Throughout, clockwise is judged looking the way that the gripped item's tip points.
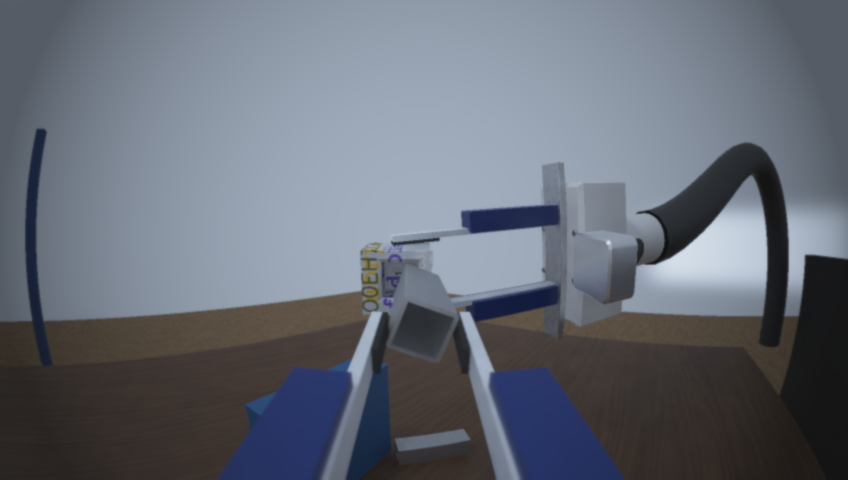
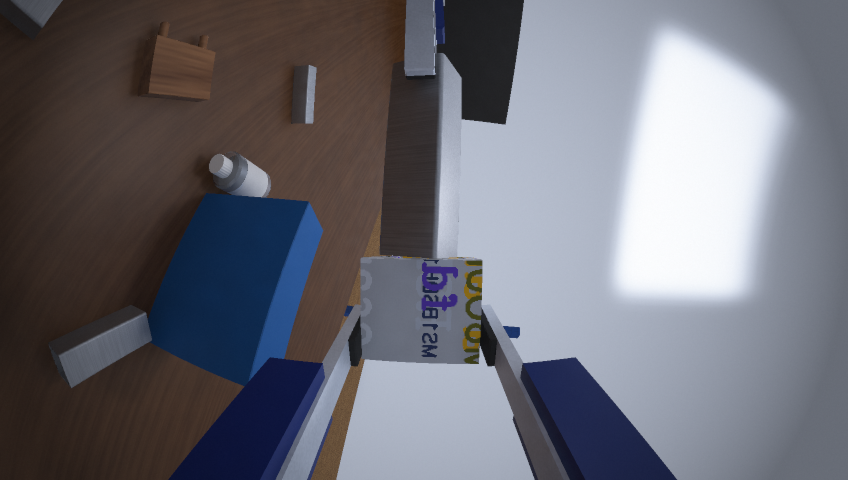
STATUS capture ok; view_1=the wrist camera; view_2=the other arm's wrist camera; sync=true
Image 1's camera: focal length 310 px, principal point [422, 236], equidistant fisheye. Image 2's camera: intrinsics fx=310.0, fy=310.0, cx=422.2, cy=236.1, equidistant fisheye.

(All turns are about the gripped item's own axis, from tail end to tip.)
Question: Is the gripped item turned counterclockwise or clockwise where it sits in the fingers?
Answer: clockwise
